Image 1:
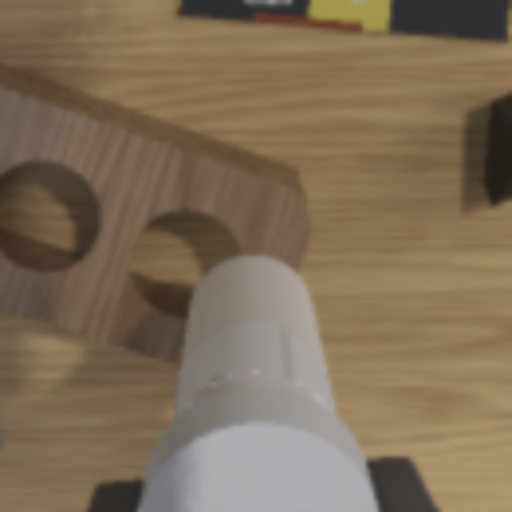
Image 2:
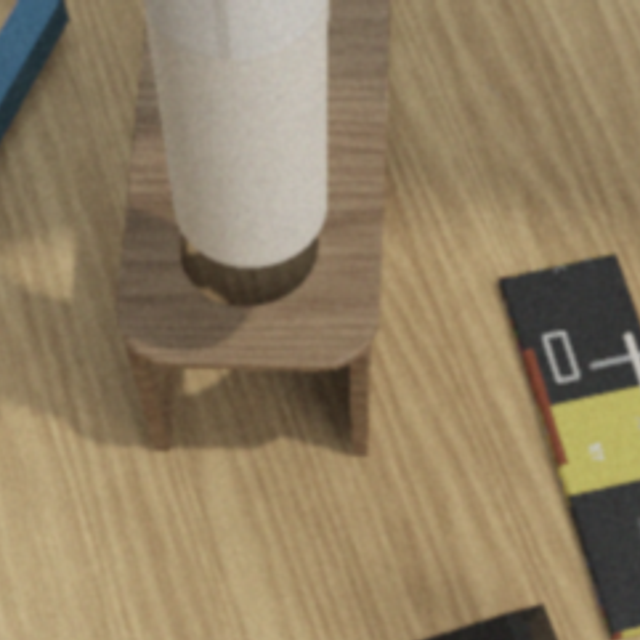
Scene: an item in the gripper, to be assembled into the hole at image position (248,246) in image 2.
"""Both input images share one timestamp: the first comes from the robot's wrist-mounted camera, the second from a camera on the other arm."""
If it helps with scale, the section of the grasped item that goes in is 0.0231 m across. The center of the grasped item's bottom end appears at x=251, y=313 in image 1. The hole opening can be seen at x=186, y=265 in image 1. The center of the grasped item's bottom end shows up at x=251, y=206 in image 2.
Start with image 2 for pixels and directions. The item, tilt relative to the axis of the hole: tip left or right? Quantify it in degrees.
Left, 1.7 deg
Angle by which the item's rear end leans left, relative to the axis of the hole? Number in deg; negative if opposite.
-1.7
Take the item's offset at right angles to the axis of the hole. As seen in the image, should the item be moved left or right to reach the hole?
Left
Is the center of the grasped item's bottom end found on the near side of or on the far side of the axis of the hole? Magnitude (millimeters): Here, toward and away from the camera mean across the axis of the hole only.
Near side, 13 mm
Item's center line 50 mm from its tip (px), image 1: x=254, y=408
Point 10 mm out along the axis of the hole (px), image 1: x=184, y=278
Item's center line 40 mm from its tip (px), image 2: x=237, y=15
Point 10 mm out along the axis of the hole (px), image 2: x=244, y=211
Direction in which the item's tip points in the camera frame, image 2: [0.00, 0.36, 0.93]
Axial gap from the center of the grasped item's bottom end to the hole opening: 30 mm
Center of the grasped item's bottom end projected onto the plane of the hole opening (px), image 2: x=263, y=312
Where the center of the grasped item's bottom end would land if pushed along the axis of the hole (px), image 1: x=249, y=270
